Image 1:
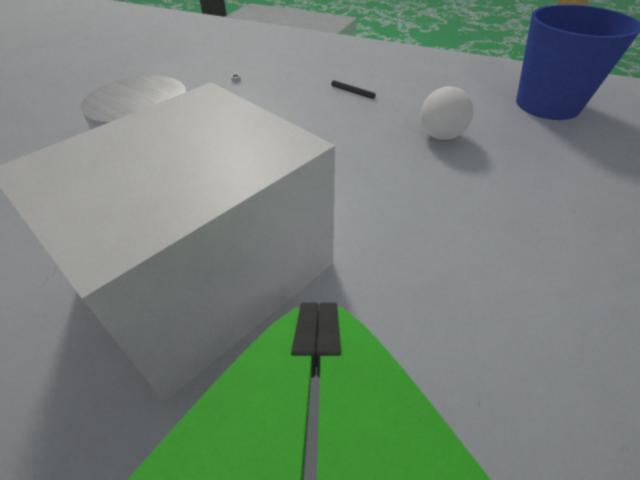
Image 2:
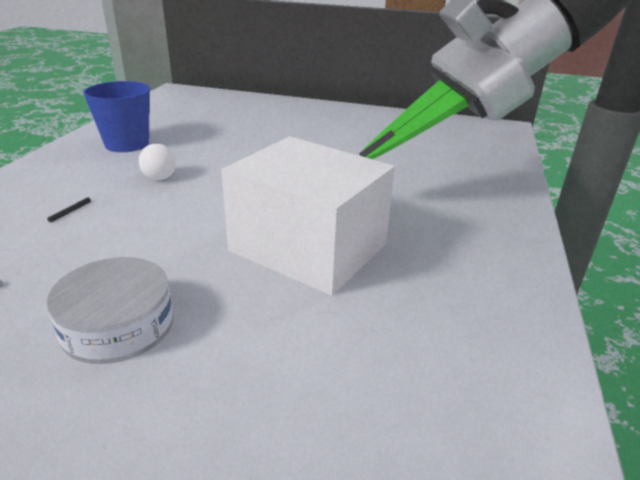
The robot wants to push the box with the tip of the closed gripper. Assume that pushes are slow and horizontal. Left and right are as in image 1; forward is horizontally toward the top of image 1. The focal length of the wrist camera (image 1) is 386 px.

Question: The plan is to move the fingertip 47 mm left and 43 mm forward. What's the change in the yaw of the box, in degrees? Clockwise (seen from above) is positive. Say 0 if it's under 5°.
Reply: 0

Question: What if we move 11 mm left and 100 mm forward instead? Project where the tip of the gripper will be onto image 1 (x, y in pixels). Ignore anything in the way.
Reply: (298, 159)

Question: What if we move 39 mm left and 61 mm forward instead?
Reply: (238, 206)
